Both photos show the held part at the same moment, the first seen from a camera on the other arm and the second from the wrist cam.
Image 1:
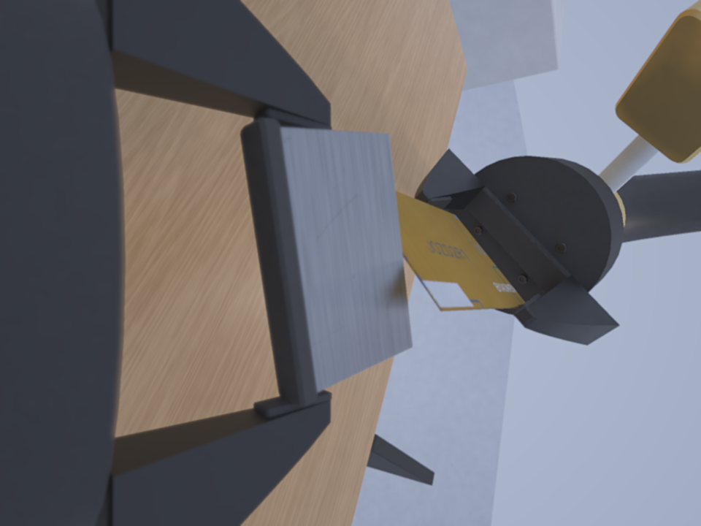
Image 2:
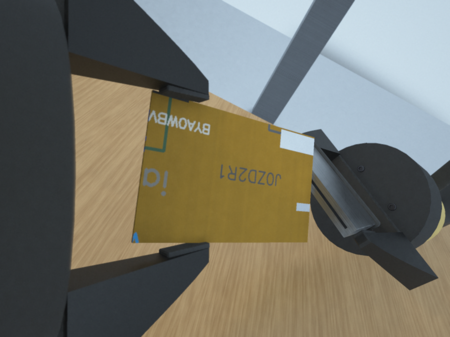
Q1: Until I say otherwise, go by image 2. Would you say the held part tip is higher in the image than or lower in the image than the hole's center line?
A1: Lower

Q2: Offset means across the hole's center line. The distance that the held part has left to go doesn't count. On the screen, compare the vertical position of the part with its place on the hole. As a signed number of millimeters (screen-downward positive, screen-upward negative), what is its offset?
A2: +3 mm

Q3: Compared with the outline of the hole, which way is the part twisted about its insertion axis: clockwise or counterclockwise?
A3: It's twisted clockwise.

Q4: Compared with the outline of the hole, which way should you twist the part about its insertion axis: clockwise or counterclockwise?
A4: Twist it counterclockwise.

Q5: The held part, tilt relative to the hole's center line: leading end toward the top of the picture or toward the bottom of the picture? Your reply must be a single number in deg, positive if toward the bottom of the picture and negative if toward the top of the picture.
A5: 3

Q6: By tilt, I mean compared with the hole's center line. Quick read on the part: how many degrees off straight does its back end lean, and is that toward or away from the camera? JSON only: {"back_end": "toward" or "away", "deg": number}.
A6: {"back_end": "away", "deg": 17}

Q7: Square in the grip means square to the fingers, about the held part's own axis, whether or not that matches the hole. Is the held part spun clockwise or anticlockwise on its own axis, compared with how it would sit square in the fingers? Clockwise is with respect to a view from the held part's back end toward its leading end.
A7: Anticlockwise

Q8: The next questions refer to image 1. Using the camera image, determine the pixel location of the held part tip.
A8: (389, 234)

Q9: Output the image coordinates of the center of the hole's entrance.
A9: (391, 244)

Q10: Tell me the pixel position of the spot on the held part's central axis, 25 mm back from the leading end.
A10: (428, 244)

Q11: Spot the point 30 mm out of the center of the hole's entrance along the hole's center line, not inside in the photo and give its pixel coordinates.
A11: (451, 231)

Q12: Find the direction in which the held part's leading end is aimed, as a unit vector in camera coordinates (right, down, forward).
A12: [-0.60, -0.07, -0.79]

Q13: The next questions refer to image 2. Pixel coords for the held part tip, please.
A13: (310, 188)

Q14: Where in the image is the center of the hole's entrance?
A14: (312, 182)

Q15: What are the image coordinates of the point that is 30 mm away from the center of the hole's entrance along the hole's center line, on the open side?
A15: (283, 179)

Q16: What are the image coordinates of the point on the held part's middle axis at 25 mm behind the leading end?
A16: (273, 183)

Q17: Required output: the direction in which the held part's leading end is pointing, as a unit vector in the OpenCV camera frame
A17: [0.85, 0.14, 0.51]

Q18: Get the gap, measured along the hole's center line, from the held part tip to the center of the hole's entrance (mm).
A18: 2

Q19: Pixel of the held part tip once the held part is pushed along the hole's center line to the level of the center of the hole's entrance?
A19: (312, 188)

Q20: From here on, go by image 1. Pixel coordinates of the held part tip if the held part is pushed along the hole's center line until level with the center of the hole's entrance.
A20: (384, 235)

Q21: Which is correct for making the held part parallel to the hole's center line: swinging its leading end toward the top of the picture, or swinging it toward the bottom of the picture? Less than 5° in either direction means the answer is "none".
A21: Down

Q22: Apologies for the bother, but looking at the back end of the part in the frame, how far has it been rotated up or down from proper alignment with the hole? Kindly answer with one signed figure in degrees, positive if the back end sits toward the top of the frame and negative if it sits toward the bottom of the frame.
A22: -12°

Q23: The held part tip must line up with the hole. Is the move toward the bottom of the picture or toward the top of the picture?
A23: Down
